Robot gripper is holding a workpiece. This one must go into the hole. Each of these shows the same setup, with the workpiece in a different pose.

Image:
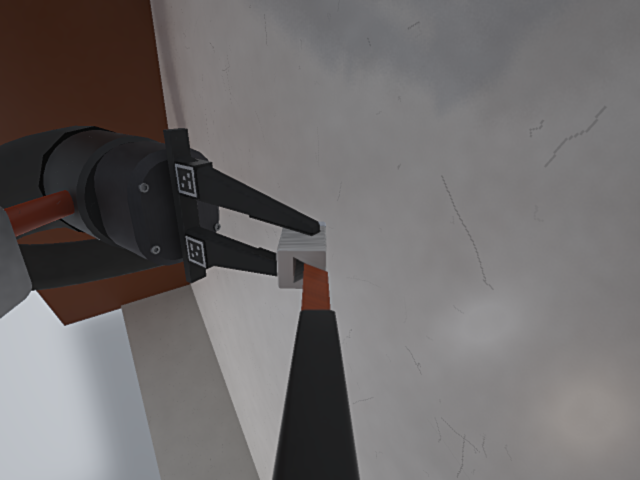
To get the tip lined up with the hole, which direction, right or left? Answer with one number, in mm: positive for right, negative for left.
-4
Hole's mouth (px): x=301, y=270

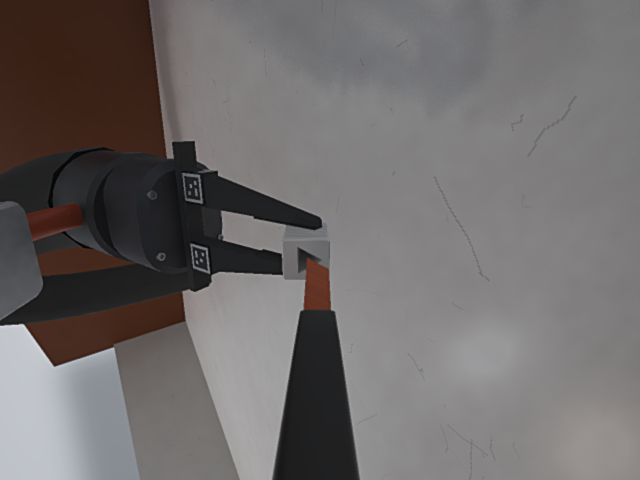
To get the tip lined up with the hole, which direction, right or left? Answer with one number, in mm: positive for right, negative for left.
-3
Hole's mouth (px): x=306, y=260

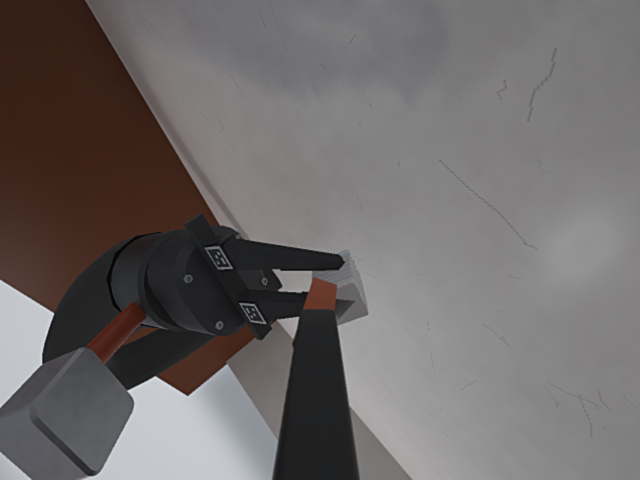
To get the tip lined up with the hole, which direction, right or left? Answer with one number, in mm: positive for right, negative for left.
6
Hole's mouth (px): x=340, y=306

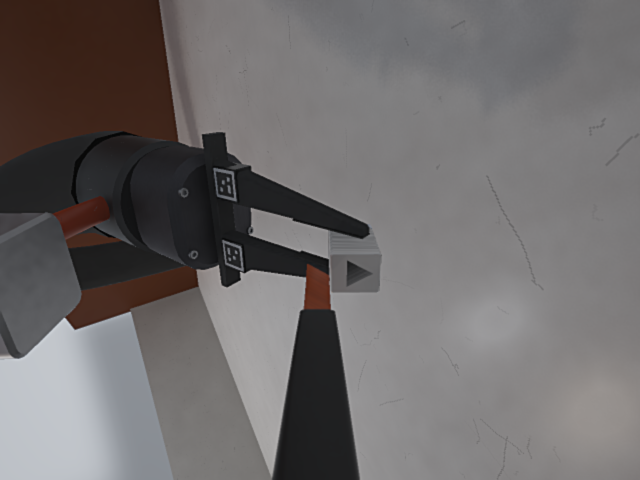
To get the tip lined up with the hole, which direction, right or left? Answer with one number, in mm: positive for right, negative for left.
15
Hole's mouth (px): x=355, y=273

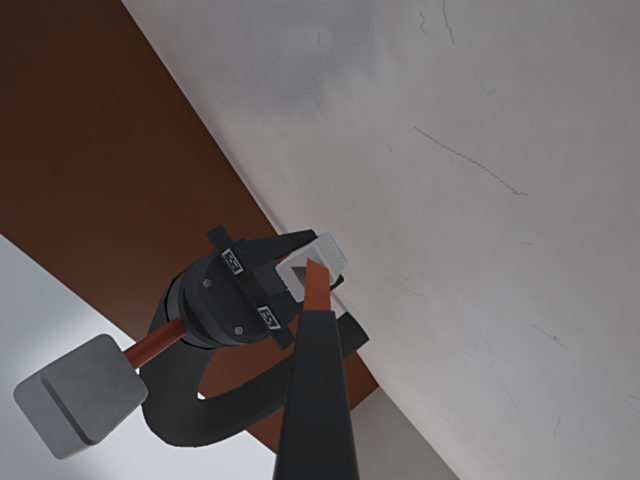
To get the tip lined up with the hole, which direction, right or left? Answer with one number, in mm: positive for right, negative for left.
-5
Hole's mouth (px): x=304, y=274

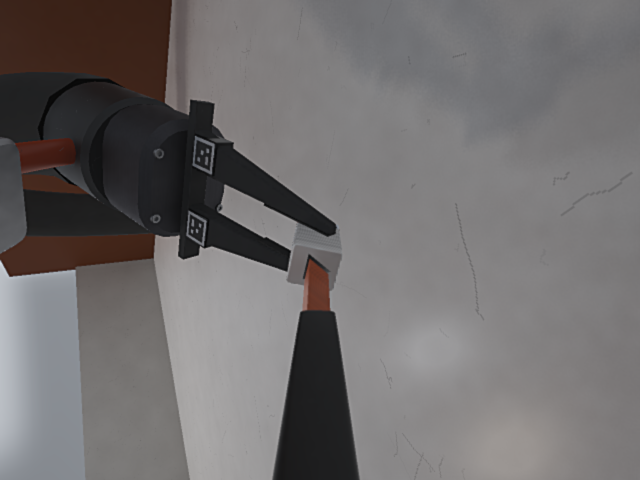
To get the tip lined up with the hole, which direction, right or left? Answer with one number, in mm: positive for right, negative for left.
0
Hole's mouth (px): x=313, y=268

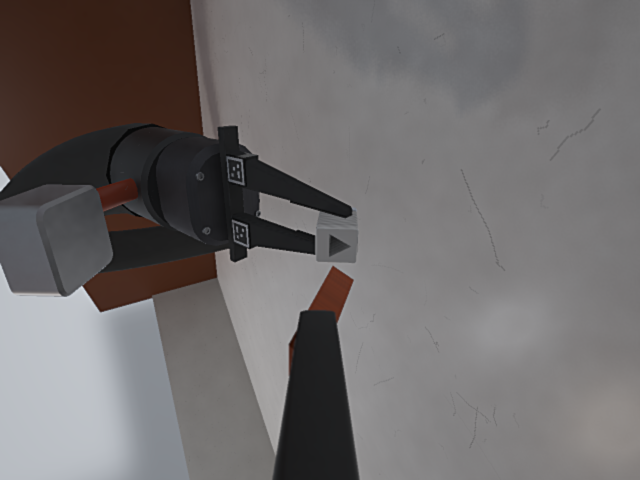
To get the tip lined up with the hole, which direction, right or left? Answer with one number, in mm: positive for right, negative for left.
-2
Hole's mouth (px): x=336, y=246

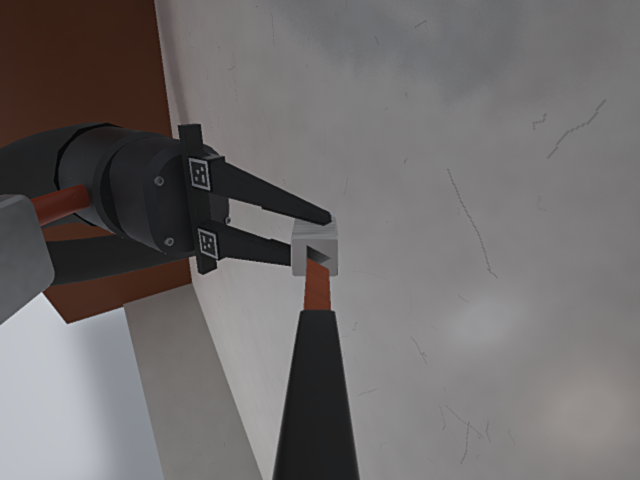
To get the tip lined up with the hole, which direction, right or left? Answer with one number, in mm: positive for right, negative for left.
0
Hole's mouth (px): x=314, y=258
